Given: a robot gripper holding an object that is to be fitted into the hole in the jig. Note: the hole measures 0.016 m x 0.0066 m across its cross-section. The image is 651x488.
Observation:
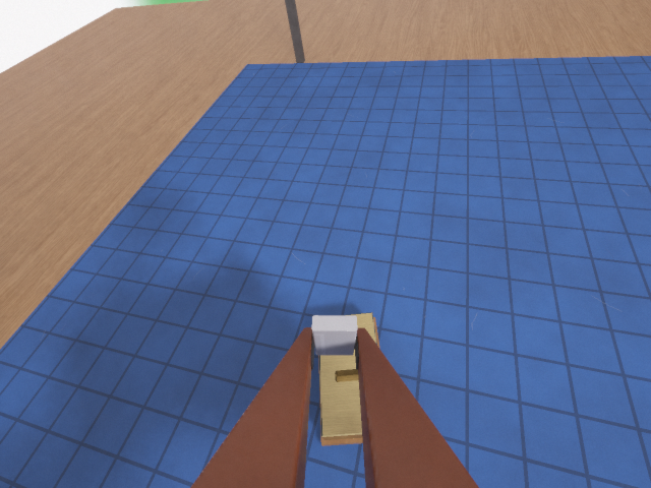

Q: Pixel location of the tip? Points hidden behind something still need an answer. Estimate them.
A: (334, 348)
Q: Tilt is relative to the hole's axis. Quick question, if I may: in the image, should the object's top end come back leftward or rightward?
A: It should come back 5.0° leftward.
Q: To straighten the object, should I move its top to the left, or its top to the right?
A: Top to the left
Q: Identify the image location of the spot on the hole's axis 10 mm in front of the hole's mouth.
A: (347, 370)
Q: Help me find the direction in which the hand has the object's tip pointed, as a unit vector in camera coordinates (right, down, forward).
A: [0.03, 0.57, 0.82]
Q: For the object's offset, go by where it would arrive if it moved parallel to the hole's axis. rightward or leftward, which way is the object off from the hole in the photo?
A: leftward
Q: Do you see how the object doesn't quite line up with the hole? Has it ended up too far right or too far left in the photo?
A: It's ended up too far left.
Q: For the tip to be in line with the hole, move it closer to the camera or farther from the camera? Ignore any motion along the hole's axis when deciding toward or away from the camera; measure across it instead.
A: Farther
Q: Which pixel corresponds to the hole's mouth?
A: (348, 375)
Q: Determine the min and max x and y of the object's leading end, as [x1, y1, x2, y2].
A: [315, 341, 353, 355]
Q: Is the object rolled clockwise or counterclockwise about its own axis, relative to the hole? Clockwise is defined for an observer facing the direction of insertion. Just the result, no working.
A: Clockwise
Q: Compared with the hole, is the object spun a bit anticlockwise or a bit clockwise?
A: clockwise
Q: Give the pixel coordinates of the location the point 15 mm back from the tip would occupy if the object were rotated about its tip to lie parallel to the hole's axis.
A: (330, 333)
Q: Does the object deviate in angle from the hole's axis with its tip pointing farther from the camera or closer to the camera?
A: Farther
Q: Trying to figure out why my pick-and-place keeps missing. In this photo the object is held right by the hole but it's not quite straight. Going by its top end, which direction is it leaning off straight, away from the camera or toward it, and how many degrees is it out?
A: Toward the camera, 4.8°
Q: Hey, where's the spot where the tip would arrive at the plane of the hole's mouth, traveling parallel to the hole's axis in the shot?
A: (348, 394)
